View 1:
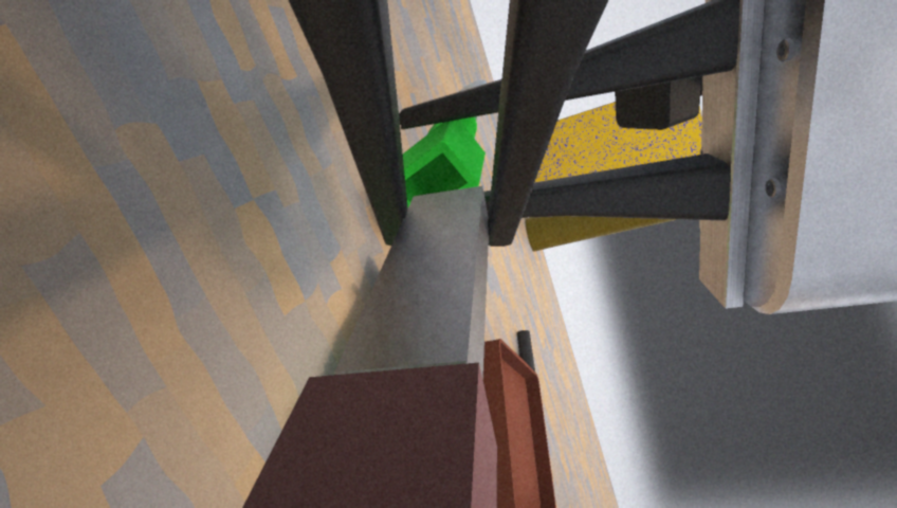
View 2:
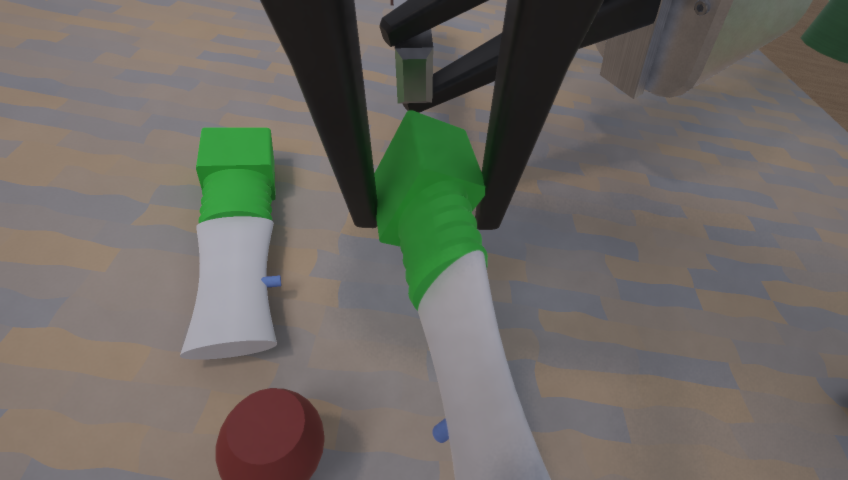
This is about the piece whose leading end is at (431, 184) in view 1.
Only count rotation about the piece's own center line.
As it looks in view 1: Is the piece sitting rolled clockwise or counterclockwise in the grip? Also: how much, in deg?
counterclockwise, 27°

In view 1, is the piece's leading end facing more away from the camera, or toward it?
toward

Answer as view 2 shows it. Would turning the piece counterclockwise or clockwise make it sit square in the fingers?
counterclockwise

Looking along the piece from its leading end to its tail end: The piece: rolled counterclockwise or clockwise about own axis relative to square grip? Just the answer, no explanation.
counterclockwise
